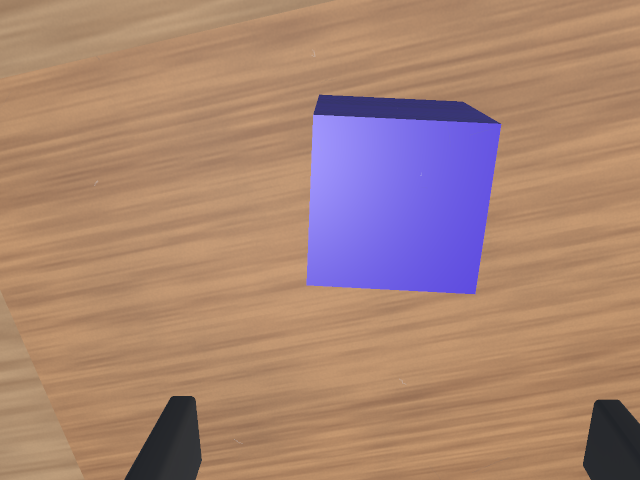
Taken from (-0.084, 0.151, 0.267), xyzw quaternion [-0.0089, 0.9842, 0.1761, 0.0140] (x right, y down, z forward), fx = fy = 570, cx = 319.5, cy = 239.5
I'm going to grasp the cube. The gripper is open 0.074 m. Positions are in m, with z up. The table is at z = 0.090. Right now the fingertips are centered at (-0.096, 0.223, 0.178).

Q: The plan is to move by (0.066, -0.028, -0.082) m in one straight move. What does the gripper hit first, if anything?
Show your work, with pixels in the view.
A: Path of the gripper's tip: (391, 432) to (160, 177)
Height above the table: 0.088 m to 0.005 m
After 0.060 m, a finger hits the cube at (383, 238).
Answer: The cube
